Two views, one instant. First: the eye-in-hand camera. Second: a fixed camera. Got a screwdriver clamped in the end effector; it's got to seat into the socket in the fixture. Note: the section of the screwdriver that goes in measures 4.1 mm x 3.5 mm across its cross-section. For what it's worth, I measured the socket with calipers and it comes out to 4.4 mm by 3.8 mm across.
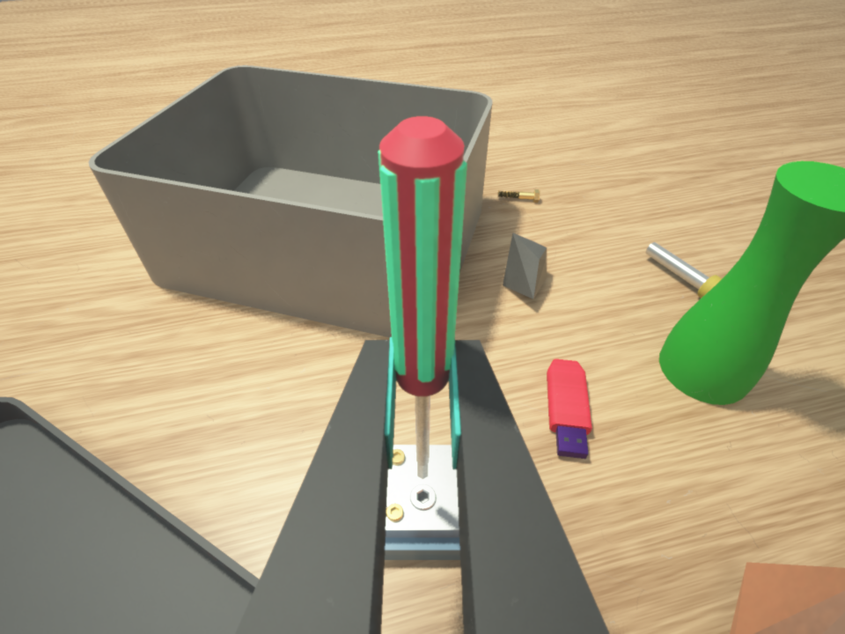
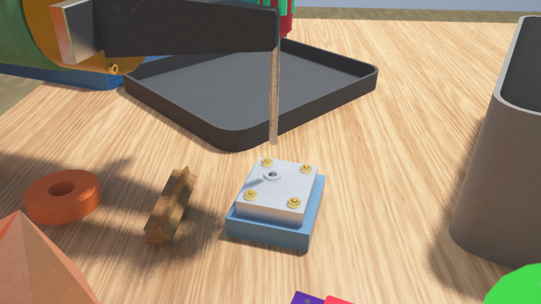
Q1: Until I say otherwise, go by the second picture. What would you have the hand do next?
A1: It's lined up and straight, so guide it straight in.

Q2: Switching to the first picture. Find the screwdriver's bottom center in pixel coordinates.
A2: [422, 473]

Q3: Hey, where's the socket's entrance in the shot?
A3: [422, 496]

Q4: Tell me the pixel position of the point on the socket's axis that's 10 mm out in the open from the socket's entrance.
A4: [422, 483]

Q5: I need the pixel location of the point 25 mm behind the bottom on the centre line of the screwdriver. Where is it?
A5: [422, 435]

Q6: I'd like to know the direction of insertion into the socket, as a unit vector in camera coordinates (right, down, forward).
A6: [0.00, 0.69, 0.73]

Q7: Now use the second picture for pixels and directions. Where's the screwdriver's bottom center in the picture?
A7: [273, 143]

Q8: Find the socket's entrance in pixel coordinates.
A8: [272, 173]

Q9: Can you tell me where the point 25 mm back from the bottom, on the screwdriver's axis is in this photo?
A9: [274, 95]

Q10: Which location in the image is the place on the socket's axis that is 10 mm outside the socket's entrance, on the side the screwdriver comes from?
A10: [272, 157]

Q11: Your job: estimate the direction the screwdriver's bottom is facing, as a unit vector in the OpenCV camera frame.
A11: [-0.02, 0.85, 0.53]

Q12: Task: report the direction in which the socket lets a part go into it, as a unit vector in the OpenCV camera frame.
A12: [-0.02, 0.85, 0.53]

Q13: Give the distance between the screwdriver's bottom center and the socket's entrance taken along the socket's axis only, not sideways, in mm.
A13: 17.7

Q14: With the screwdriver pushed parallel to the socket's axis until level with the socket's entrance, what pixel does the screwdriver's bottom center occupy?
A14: [272, 173]

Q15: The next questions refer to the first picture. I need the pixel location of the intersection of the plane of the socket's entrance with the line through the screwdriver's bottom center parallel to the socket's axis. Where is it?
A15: [422, 496]

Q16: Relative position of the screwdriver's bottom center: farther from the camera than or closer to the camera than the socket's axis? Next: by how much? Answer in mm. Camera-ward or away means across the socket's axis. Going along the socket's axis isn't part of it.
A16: 0.1 mm closer

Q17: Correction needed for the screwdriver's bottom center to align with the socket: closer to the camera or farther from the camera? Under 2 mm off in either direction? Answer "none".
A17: none
